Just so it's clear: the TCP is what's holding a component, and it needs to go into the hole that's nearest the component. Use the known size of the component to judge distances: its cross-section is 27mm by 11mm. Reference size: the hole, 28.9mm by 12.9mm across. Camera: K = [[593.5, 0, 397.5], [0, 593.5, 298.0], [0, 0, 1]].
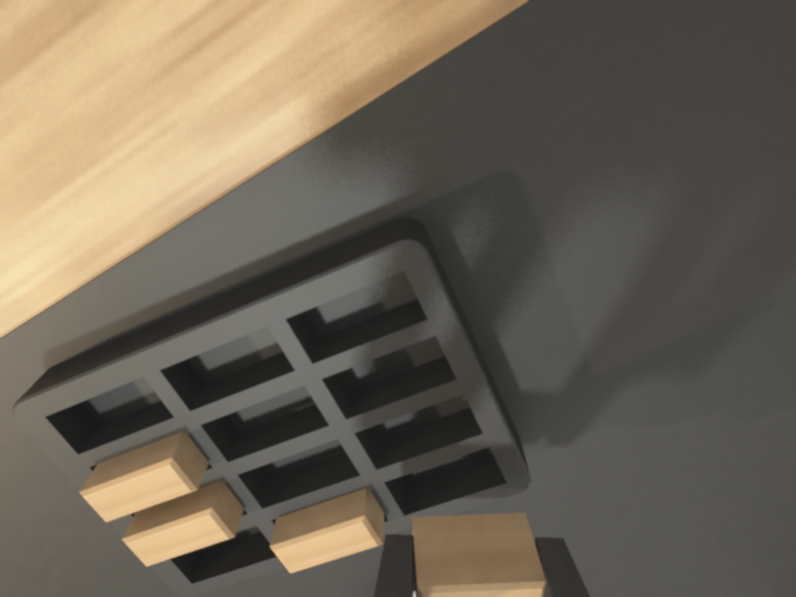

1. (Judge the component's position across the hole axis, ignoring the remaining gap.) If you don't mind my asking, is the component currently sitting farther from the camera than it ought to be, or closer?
farther
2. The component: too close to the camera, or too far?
Too far
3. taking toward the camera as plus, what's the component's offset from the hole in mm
-4.2 mm
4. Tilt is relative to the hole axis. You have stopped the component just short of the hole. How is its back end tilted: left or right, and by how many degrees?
Right, 3°
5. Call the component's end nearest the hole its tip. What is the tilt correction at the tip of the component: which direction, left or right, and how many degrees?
Right, 3°
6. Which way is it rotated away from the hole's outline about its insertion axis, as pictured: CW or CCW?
CW
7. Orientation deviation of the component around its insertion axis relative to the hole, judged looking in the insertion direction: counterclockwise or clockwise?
clockwise
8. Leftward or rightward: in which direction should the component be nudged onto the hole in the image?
Leftward
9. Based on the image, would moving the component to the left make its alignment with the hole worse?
No
